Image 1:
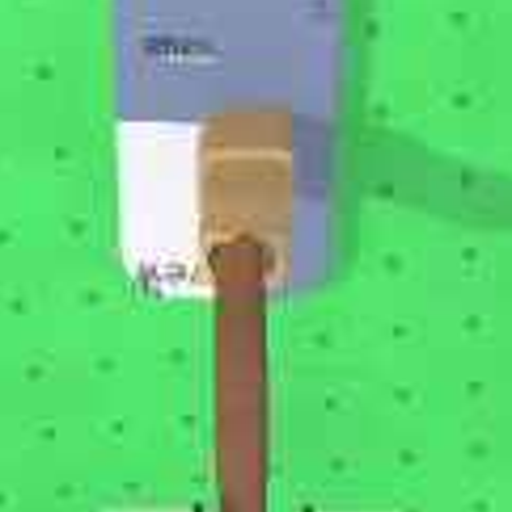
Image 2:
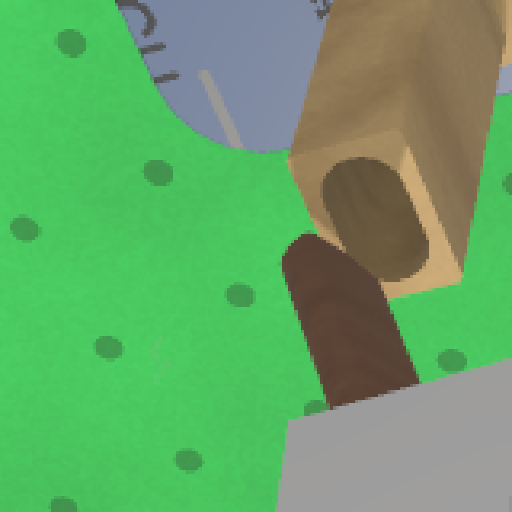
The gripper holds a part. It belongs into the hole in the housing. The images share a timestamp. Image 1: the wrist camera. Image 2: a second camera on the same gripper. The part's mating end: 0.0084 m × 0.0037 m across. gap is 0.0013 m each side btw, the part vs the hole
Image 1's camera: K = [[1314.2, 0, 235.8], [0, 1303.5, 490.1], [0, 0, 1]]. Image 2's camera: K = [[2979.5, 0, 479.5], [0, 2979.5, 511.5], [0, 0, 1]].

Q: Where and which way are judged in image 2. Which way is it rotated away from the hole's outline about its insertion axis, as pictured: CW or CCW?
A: CCW
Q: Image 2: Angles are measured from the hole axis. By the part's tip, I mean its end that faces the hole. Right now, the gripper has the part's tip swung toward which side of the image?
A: Left
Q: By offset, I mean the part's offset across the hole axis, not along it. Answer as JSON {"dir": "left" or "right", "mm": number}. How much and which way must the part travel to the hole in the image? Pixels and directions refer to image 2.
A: {"dir": "right", "mm": 3.1}
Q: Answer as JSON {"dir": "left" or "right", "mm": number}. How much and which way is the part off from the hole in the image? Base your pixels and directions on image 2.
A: {"dir": "left", "mm": 3.1}
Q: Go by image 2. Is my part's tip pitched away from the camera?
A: Yes.
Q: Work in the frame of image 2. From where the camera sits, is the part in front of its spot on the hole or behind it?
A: behind
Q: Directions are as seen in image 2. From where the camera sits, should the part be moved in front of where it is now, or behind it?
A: in front
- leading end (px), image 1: (238, 241)
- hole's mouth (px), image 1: (241, 259)
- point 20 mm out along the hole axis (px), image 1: (238, 311)
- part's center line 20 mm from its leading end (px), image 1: (239, 331)
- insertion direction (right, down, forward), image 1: [0.02, -0.53, 0.85]
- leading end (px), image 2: (323, 255)
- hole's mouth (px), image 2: (375, 220)
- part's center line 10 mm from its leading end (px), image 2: (345, 315)
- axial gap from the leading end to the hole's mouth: 2.5 mm
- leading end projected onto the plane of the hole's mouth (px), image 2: (327, 237)
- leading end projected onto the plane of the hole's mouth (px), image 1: (239, 235)
